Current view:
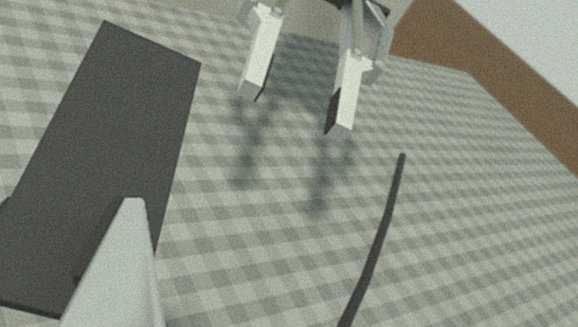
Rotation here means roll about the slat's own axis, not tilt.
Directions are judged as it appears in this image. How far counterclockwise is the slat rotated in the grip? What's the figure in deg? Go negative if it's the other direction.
-31

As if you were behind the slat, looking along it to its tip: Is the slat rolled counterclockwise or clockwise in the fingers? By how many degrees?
Clockwise, 31°

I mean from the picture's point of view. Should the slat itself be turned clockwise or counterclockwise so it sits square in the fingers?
Counterclockwise

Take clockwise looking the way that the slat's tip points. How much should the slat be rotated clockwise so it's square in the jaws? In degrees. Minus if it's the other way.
-31
